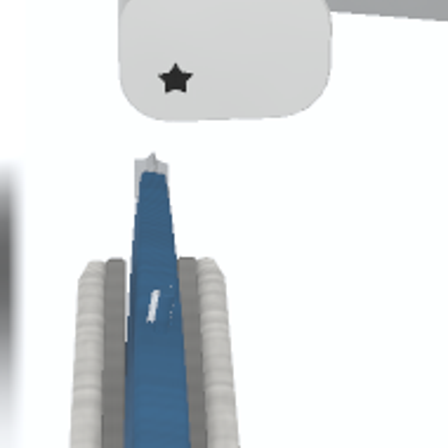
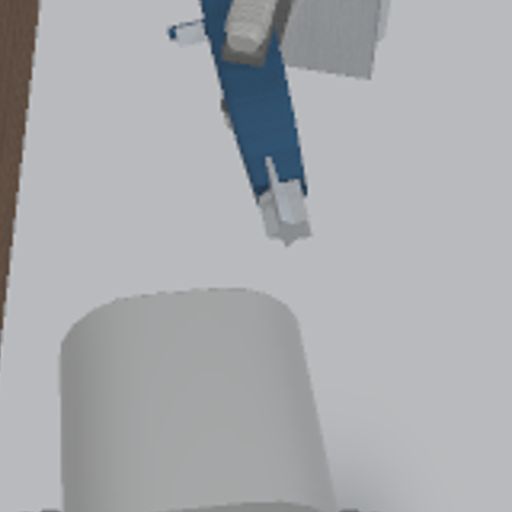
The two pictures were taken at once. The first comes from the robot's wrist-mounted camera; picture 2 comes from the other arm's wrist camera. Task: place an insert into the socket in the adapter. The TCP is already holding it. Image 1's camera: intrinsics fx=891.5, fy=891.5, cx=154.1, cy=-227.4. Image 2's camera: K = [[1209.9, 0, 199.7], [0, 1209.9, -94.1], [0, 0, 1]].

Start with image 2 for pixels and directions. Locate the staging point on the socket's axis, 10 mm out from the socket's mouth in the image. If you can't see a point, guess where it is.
(211, 254)

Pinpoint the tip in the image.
(291, 232)

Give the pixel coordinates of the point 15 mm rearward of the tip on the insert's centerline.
(263, 119)

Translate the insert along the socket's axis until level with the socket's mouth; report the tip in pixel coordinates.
(307, 305)

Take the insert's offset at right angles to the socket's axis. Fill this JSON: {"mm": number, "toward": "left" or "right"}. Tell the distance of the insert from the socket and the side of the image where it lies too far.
{"mm": 7.9, "toward": "right"}

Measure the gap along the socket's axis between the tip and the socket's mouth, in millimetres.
8.4

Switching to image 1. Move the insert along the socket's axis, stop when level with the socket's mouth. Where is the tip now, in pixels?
(148, 127)

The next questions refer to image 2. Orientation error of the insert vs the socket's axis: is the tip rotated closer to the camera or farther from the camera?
farther

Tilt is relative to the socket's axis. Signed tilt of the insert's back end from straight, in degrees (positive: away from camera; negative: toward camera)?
-2°

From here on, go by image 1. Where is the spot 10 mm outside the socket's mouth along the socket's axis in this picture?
(180, 121)

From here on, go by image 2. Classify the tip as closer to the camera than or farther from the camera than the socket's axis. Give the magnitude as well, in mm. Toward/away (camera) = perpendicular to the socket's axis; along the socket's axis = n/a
2.8 mm closer

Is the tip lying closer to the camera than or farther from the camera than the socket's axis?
closer

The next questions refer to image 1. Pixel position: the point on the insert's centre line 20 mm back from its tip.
(152, 277)

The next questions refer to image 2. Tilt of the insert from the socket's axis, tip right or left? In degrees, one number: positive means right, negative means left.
1

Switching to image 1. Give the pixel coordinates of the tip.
(150, 165)

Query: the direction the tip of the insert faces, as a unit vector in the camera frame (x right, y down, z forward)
[-0.02, -0.19, 0.98]

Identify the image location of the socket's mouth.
(175, 79)

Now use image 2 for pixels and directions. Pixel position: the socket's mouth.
(224, 341)

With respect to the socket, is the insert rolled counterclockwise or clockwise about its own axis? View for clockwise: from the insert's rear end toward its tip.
clockwise

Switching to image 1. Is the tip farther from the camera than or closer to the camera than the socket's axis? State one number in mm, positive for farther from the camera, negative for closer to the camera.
7.2

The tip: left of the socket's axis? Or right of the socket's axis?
left
